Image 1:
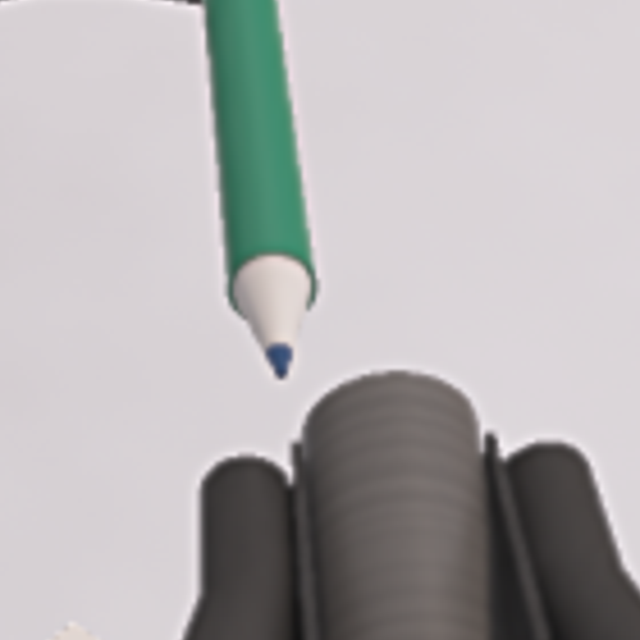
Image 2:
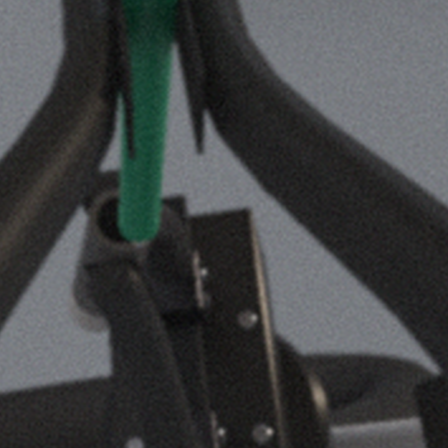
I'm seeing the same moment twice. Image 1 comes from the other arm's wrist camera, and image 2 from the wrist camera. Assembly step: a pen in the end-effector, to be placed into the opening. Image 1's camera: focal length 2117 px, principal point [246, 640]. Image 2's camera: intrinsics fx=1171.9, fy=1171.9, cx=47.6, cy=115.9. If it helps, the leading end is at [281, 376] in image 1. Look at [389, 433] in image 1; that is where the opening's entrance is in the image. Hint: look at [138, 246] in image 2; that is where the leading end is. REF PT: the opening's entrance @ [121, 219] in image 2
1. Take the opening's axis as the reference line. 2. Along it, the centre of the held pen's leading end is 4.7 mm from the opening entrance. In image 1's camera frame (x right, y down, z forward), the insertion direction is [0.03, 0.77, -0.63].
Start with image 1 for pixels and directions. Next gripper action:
Tilt the pen's back end 2° to the right and 7° nearer to the camera, pivoting on its leading end. Shift the pen 8.0 mm to the right and 2.6 mm further from the camera. Then slide it straight in.
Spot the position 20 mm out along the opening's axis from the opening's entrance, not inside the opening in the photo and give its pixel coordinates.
[372, 262]
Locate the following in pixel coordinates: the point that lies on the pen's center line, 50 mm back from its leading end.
[246, 62]
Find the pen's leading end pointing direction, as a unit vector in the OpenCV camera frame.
[0.06, 0.69, -0.72]
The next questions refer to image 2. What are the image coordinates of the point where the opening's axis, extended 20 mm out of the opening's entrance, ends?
[134, 176]
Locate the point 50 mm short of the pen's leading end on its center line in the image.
[143, 135]
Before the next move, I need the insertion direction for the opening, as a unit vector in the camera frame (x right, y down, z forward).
[-0.07, 0.49, 0.87]
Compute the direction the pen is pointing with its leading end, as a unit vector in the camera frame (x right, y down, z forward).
[0.05, 0.46, 0.89]
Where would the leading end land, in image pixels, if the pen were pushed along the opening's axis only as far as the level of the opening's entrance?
[134, 255]
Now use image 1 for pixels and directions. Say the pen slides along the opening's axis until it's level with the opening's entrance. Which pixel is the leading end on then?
[284, 418]
